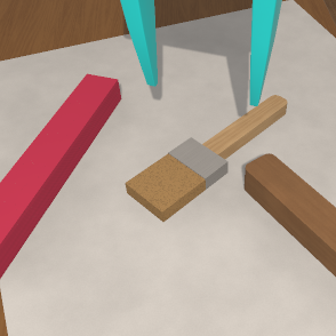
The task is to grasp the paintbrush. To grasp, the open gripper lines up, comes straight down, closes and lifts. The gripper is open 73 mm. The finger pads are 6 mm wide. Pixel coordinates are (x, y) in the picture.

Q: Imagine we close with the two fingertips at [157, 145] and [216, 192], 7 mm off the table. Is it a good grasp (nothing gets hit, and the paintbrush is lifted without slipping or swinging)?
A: Yes.
